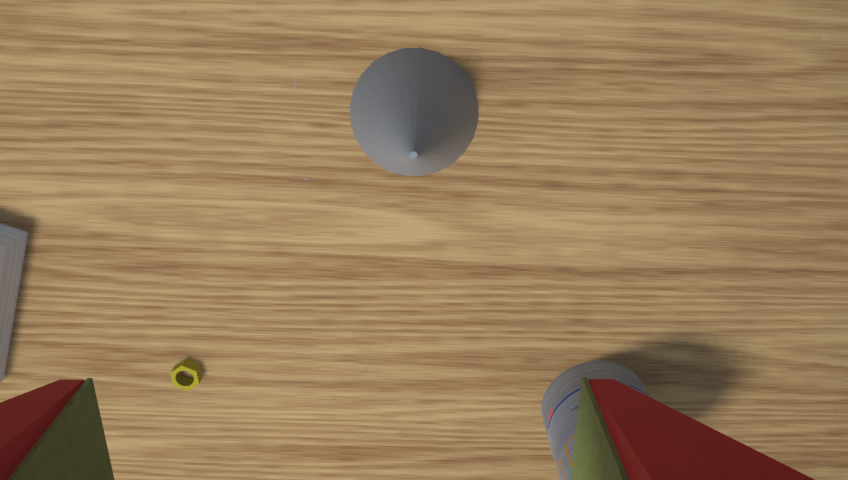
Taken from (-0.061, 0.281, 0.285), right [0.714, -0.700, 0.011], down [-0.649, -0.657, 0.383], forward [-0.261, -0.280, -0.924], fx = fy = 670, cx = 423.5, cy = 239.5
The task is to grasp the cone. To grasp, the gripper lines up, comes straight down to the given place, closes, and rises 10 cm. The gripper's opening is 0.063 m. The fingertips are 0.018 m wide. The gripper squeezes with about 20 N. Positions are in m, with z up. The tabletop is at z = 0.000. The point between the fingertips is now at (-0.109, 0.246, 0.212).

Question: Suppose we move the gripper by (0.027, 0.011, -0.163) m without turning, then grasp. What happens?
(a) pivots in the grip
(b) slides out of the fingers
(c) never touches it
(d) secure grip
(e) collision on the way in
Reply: c

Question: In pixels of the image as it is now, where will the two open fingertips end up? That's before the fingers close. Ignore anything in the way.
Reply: (327, 62) and (511, 62)

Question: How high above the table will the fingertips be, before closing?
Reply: 0.049 m

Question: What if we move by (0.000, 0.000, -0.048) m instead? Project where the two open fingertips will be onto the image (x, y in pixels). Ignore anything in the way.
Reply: (208, 276) and (522, 276)

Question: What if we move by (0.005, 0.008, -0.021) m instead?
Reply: (134, 299) and (535, 299)

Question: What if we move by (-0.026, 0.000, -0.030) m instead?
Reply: (92, 407) and (432, 407)
